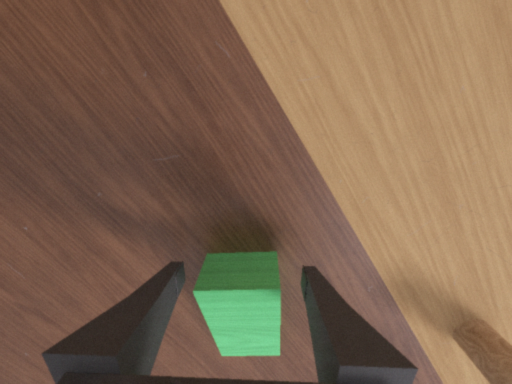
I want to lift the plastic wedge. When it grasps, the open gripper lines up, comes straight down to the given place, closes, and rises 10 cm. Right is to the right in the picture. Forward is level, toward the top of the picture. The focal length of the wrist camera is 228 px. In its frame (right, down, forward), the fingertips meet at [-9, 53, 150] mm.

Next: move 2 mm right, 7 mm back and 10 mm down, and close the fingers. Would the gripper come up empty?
No.

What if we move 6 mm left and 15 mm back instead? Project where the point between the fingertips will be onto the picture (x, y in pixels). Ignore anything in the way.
[234, 290]

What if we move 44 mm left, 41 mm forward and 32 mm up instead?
[142, 247]
